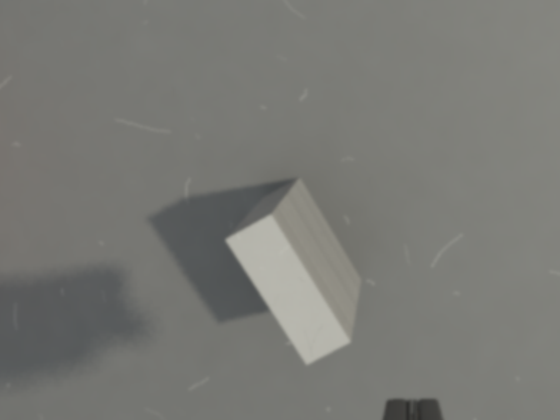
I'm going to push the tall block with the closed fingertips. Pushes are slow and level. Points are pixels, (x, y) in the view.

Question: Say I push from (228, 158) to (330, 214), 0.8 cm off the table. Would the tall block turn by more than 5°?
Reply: Yes
